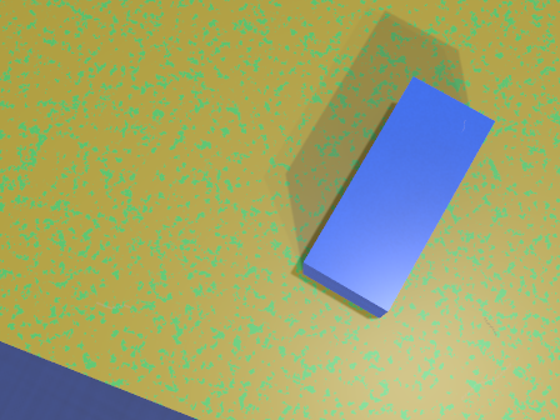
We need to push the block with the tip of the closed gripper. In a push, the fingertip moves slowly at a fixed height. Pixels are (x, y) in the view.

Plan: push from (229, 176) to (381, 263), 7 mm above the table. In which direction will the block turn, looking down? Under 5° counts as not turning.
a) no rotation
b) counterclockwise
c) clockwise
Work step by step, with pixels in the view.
In the view, it goes mostly right.
The center of mass is at (396, 199). Projected to the push's height, it's at (394, 203).
The push's line passes below the center of mass.
Pushing right, below the center of mass, turns it counterclockwise.
Answer: b
